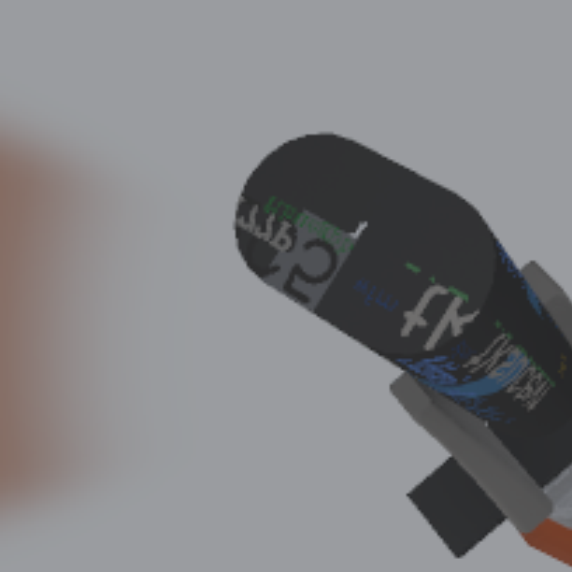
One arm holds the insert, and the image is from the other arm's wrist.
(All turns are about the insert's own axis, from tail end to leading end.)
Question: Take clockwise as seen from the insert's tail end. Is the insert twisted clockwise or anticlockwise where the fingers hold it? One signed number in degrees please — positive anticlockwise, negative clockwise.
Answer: -17

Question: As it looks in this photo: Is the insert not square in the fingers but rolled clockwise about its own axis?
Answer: No

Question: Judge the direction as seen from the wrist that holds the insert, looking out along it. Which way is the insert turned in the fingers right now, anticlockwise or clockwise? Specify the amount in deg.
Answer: 17° clockwise

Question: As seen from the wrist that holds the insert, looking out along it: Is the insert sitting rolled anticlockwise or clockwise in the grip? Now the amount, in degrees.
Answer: 17° clockwise
